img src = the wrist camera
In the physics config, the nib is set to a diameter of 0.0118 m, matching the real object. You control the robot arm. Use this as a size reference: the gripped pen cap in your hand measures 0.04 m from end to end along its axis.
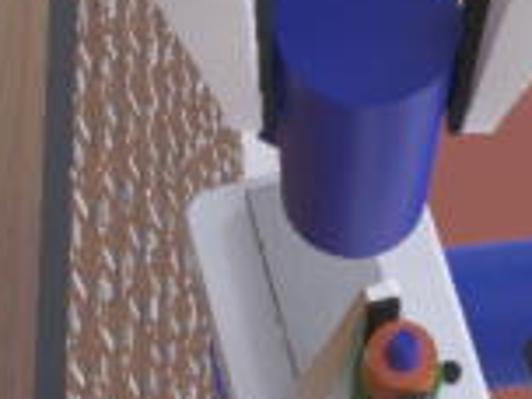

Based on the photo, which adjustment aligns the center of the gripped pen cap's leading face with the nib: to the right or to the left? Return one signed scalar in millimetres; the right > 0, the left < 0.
9.2

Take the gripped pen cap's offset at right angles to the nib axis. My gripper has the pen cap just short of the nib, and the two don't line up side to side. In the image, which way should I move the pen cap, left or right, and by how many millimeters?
Right, 9.2 mm

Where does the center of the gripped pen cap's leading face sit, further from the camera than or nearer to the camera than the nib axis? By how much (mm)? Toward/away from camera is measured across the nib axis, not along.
Nearer, 1.7 mm

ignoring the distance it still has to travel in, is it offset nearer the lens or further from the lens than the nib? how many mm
nearer the lens, 1.7 mm
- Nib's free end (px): (405, 340)
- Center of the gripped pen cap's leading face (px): (353, 190)
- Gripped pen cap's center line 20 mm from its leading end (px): (359, 115)
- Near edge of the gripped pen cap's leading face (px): (342, 259)
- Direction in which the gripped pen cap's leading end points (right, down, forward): [0.01, 0.27, 0.96]
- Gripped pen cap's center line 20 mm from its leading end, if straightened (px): (359, 115)
